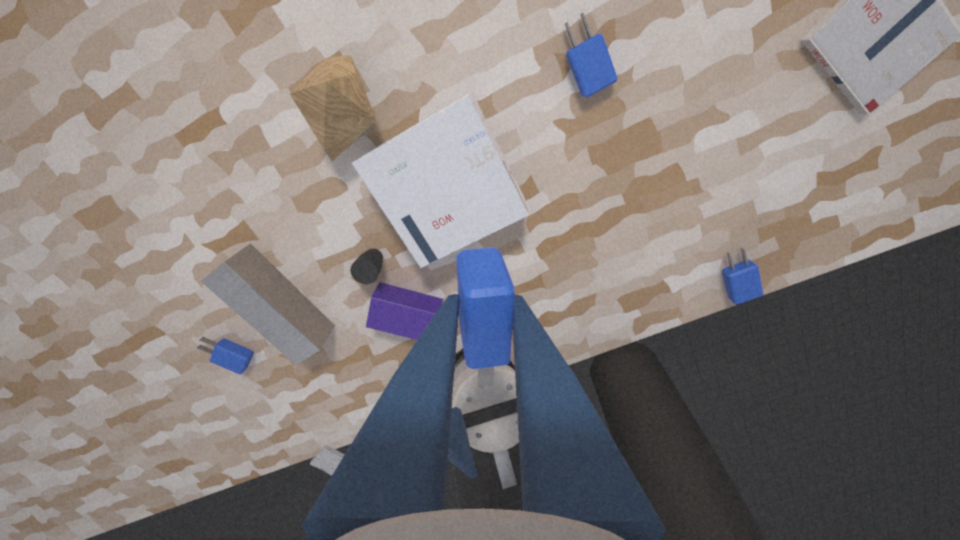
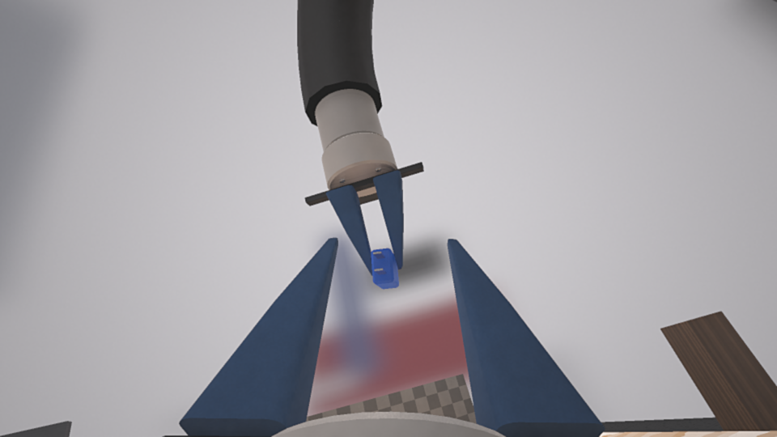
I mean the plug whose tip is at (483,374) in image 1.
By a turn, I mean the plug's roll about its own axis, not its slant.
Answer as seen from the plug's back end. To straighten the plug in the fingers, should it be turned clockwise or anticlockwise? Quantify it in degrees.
Clockwise, 10°

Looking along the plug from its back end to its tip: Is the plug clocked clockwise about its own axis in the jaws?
No

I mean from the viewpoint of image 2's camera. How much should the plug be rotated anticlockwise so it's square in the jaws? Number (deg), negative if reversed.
10

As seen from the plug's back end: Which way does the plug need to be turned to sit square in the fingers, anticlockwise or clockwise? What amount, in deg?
Clockwise, 10°
